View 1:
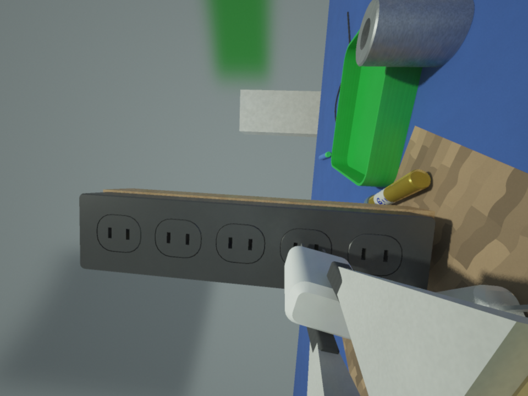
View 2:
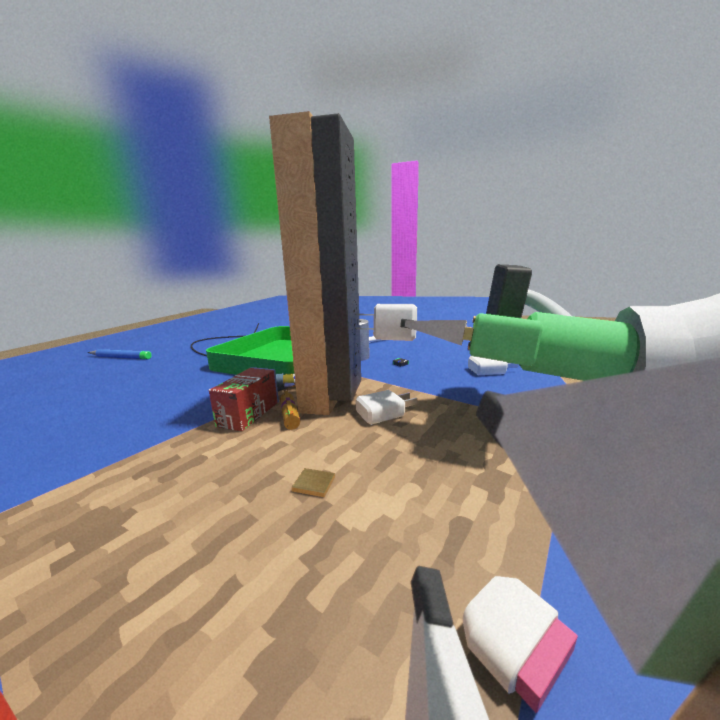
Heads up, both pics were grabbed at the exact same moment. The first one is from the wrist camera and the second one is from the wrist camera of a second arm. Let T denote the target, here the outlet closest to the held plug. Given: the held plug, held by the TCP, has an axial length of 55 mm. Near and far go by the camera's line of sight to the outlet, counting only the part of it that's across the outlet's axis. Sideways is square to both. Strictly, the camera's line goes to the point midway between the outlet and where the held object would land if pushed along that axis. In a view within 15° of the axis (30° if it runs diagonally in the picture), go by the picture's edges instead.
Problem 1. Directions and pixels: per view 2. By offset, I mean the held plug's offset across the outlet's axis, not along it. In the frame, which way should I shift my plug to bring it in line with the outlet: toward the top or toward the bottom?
top
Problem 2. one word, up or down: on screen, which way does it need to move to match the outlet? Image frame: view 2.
up
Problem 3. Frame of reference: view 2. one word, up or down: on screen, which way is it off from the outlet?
down
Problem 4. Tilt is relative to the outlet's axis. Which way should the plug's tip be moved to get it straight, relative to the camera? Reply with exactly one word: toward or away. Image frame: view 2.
toward
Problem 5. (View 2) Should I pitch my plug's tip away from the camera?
No.
